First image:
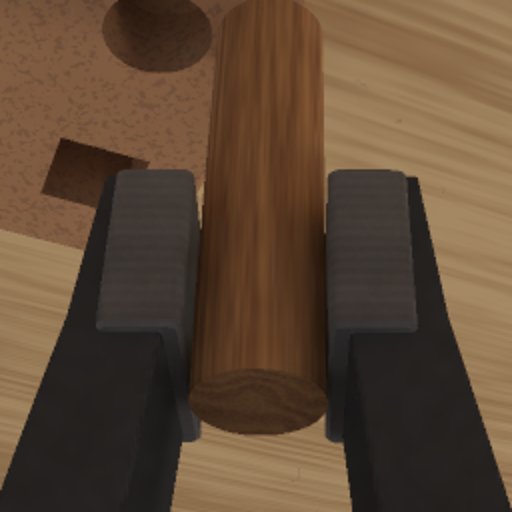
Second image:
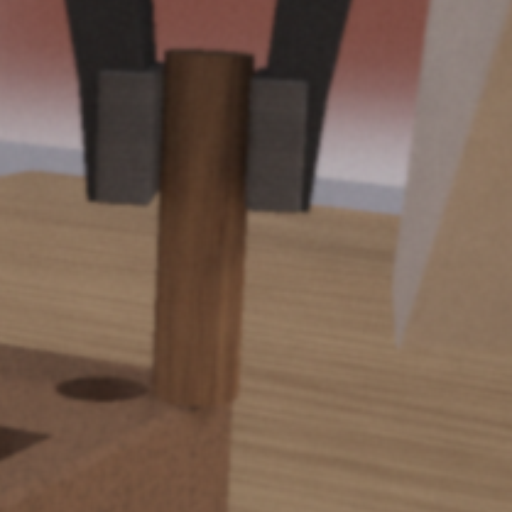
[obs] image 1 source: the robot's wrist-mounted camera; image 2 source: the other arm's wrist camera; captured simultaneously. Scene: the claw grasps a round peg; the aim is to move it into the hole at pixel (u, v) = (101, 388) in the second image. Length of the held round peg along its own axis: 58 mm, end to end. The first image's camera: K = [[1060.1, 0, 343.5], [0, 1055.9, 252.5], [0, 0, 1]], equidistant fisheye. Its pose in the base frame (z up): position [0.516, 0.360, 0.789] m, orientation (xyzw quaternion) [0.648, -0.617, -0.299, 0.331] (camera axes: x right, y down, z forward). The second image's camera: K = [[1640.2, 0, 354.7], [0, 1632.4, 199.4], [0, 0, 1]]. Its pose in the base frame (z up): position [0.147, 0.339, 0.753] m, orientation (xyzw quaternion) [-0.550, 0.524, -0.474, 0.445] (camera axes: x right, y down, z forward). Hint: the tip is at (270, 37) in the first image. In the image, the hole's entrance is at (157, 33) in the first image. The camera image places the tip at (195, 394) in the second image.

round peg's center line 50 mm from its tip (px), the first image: (259, 339)
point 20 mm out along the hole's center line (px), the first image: (141, 135)
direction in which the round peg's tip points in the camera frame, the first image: [-0.02, -0.80, 0.60]
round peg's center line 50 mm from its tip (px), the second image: (207, 102)
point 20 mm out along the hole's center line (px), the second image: (105, 274)
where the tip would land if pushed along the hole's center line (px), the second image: (195, 394)
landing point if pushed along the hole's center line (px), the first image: (270, 37)
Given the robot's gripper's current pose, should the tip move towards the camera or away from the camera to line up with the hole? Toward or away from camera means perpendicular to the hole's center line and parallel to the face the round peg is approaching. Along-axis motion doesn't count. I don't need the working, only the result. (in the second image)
away
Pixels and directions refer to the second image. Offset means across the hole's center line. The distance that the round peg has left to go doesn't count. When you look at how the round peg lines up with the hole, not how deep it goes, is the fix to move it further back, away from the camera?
Yes
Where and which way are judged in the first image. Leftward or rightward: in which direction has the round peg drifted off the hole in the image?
Rightward
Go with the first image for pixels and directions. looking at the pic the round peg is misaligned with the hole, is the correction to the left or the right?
to the left
